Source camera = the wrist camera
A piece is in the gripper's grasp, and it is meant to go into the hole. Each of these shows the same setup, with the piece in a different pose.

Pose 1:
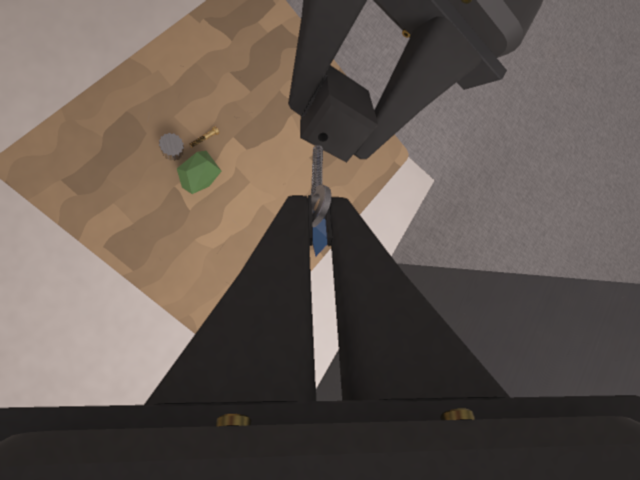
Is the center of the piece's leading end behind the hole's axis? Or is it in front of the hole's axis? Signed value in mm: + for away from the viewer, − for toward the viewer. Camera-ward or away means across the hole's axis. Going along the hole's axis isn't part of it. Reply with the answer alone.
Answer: -1.7

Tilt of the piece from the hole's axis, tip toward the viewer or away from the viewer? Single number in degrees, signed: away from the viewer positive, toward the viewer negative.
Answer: -4
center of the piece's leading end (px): (317, 148)
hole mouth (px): (323, 137)
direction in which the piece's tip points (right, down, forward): [0.02, -0.81, 0.59]
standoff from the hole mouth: 10.5 mm

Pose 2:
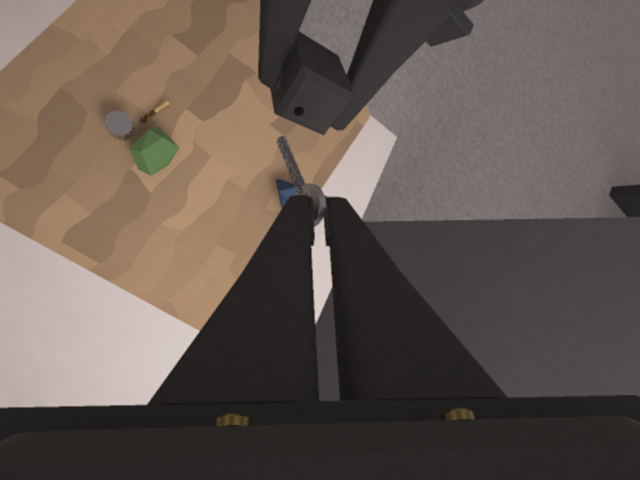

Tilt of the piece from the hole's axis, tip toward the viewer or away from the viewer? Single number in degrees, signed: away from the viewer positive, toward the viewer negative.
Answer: -12
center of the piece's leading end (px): (281, 139)
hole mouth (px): (298, 111)
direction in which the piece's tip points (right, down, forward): [-0.35, -0.86, 0.36]
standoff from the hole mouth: 14.7 mm

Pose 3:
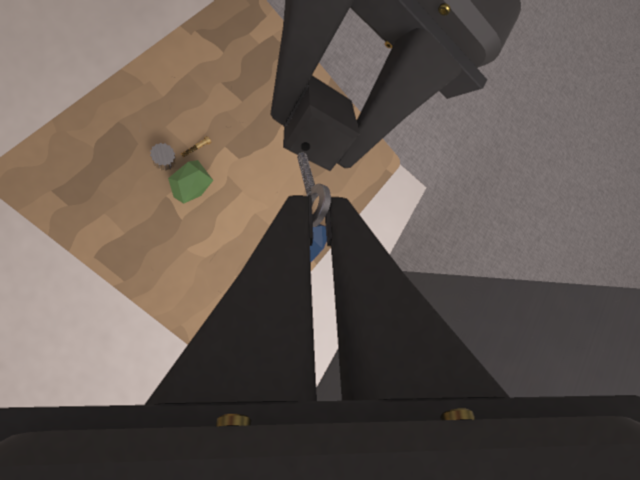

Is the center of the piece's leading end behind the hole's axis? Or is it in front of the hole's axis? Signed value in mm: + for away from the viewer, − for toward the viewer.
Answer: -1.4

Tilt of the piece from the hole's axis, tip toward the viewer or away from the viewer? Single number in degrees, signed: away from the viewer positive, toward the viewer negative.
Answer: +1
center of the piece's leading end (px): (301, 156)
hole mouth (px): (305, 146)
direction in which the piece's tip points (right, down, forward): [-0.19, -0.72, 0.67]
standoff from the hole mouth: 9.1 mm

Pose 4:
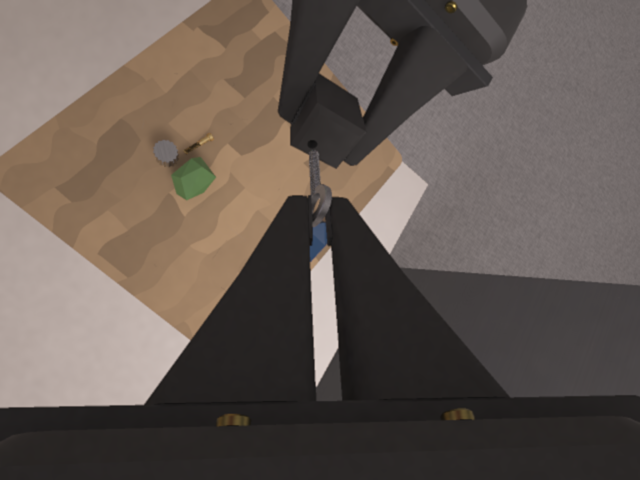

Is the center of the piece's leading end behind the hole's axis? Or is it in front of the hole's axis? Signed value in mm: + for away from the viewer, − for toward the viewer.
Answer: -2.0

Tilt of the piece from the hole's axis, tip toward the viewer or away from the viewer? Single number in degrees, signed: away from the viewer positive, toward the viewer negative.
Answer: 0
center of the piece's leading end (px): (313, 154)
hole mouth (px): (312, 144)
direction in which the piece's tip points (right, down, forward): [-0.04, -0.75, 0.66]
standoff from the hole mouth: 10.2 mm

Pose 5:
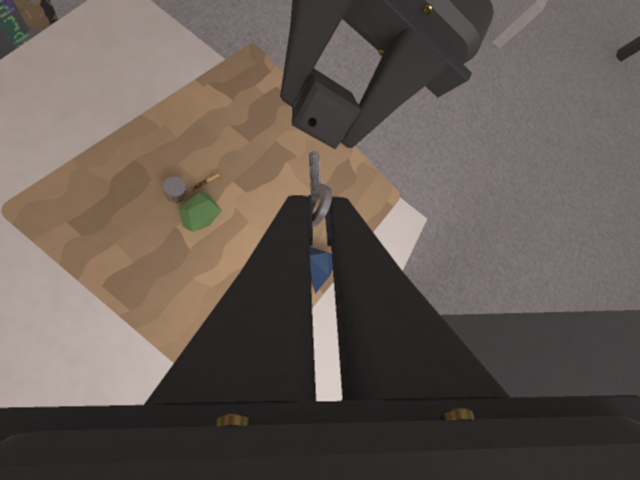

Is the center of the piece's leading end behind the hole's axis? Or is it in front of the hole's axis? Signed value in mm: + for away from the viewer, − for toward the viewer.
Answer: +3.2

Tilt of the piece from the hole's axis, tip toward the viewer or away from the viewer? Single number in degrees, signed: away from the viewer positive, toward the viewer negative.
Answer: -10
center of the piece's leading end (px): (313, 154)
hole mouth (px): (312, 122)
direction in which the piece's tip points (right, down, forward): [-0.05, -0.74, 0.67]
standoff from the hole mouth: 28.8 mm

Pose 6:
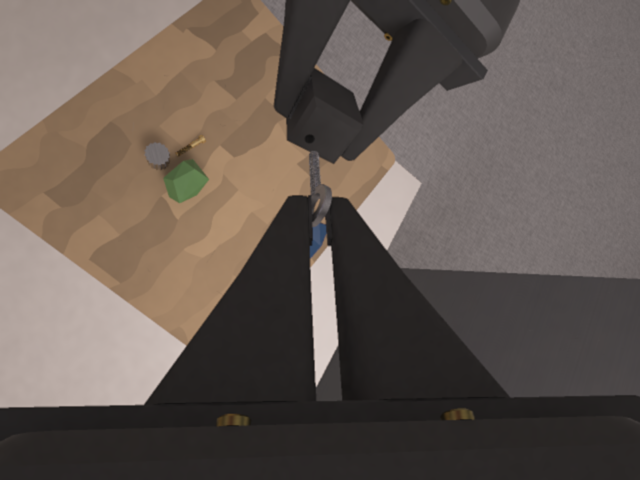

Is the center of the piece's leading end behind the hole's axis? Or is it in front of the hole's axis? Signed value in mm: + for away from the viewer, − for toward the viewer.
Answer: +1.1

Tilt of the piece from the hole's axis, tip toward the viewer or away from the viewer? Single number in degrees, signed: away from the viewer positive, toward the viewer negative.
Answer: 0
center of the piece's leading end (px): (313, 154)
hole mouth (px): (309, 138)
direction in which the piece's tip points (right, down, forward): [-0.05, -0.74, 0.67]
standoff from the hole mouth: 10.1 mm
